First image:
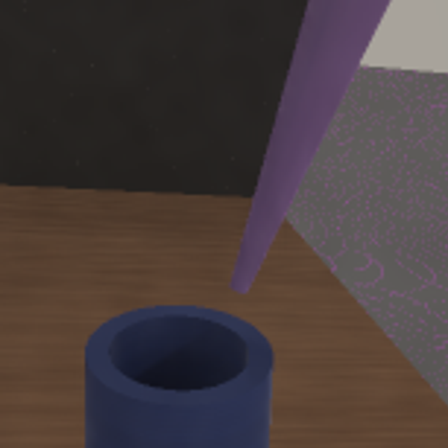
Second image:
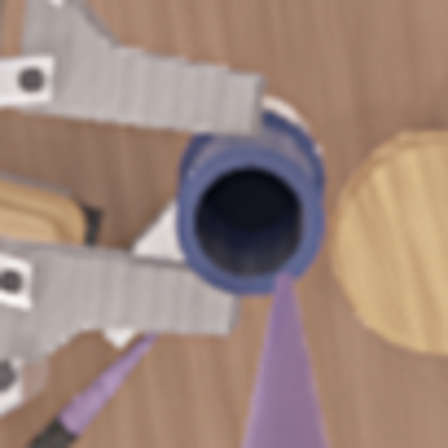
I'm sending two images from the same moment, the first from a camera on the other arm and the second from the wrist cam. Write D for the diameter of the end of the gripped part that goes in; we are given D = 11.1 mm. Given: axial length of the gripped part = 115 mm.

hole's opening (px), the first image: (179, 350)
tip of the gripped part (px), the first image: (238, 288)
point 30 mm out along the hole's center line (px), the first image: (186, 93)
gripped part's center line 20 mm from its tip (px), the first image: (298, 131)
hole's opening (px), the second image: (249, 221)
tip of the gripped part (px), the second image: (285, 280)
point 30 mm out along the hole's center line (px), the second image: (247, 250)
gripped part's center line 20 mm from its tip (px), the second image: (285, 351)
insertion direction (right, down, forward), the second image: [-0.01, -0.04, 1.00]
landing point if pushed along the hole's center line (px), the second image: (284, 275)
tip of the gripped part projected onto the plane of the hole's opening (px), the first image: (237, 326)
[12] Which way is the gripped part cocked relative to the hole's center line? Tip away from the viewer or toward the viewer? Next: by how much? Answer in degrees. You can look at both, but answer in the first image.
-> toward, 2°
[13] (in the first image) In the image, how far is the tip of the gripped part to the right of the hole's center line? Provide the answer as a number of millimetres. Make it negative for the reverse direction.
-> 6.5
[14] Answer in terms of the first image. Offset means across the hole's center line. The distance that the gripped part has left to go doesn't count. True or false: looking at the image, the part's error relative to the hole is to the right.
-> True
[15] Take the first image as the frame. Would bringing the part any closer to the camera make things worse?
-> No
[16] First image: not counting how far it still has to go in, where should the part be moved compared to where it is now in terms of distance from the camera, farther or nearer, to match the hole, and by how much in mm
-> nearer, 6.0 mm
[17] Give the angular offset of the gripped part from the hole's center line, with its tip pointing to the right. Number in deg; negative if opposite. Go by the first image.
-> -17
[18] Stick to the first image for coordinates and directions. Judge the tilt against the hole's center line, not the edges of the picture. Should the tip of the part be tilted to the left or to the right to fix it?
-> The tip should be tilted to the right.
